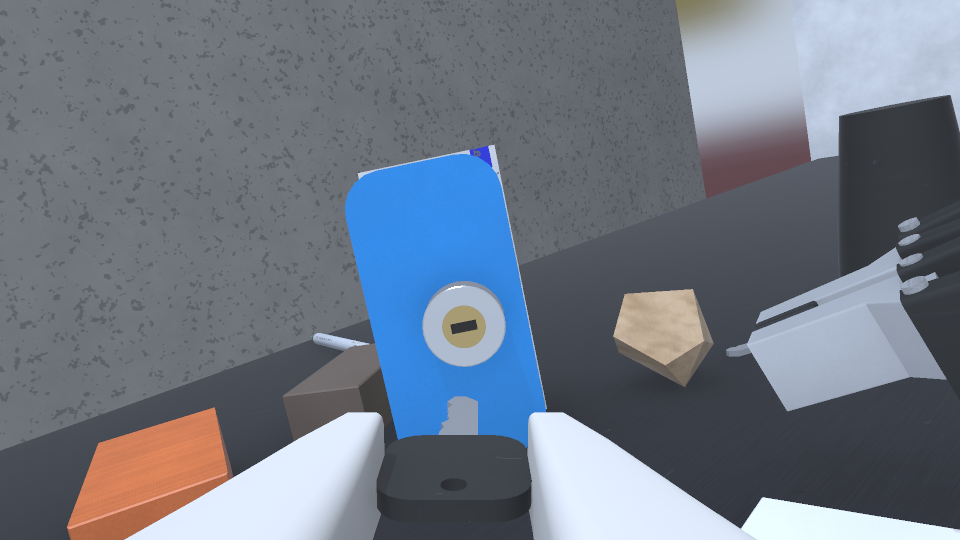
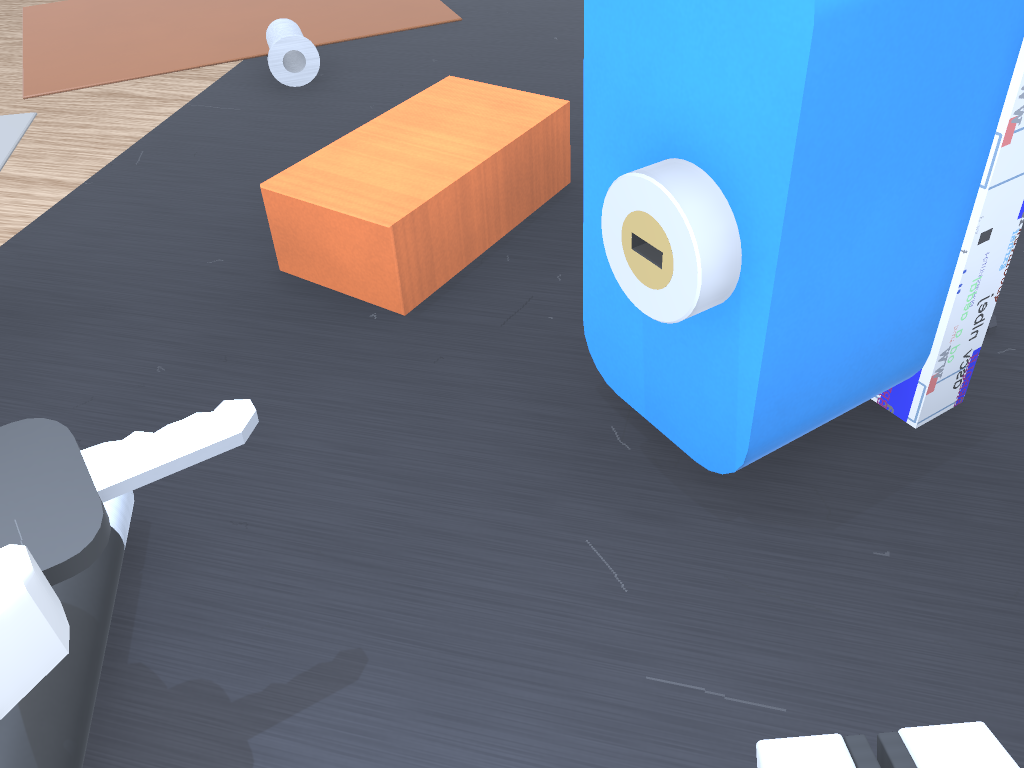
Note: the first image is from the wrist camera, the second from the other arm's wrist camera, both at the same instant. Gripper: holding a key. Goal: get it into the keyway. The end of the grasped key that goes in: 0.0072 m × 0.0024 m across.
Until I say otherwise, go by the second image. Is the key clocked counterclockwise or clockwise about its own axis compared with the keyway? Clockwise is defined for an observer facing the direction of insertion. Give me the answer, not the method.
Clockwise
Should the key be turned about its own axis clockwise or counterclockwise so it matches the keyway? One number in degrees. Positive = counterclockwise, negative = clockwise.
12
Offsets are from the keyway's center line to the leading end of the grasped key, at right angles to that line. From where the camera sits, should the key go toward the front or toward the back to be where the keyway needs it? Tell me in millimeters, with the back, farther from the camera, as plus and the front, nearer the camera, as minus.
+1 mm
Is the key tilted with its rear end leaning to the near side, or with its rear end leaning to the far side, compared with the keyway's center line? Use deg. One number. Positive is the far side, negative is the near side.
0
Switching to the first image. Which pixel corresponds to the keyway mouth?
x=464, y=326
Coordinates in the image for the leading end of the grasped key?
x=460, y=402
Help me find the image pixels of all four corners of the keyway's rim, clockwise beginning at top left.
x=450, y=324, x=475, y=319, x=477, y=329, x=452, y=334
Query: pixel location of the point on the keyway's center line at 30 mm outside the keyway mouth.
x=461, y=354
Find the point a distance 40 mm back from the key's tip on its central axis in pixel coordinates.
x=453, y=497
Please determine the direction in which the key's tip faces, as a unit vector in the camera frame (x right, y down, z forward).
[0.00, -0.16, 0.99]
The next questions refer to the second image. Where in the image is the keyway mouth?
x=646, y=250
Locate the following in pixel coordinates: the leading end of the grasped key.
x=254, y=410
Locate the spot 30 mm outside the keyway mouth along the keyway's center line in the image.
x=486, y=314
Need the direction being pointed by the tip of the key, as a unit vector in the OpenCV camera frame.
[0.84, -0.37, 0.39]
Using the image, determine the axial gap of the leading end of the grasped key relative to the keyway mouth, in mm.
66 mm
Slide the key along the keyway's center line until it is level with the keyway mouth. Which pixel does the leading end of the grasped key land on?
x=650, y=253
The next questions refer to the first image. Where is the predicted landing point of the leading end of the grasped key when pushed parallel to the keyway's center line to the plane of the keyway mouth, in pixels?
x=466, y=326
